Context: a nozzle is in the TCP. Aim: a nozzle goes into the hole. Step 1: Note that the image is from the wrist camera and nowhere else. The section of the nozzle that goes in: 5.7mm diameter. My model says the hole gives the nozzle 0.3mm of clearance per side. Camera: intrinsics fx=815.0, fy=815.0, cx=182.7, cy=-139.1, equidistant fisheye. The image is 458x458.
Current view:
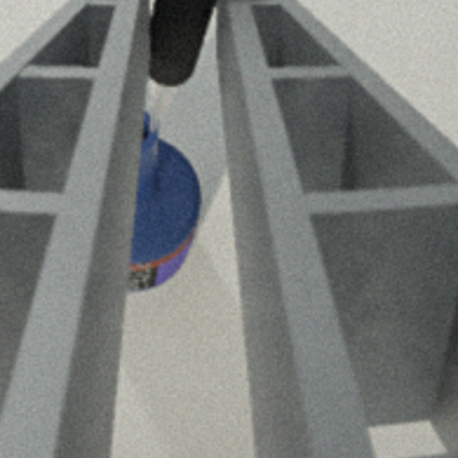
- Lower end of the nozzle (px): (152, 130)
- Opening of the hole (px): (134, 130)
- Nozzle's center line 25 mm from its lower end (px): (163, 88)
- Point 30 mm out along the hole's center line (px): (136, 68)
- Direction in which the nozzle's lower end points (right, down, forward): [-0.11, 0.60, 0.80]
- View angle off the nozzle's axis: 18.4 degrees
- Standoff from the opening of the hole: 4.8 mm
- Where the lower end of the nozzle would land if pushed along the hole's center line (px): (151, 139)
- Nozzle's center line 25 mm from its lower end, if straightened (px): (157, 78)

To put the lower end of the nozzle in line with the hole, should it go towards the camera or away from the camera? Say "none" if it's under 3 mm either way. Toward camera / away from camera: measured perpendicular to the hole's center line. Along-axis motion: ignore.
none

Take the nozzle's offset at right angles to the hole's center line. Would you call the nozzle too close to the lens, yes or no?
Yes

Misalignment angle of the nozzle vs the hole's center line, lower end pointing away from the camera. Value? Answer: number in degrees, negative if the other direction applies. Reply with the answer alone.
4.5

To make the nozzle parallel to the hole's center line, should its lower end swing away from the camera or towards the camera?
Towards

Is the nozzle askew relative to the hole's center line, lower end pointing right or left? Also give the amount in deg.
2.7 degrees left

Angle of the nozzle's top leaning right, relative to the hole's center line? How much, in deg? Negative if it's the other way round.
2.7

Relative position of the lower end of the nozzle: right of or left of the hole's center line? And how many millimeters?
3.9 mm right
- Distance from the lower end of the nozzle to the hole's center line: 4.2 mm
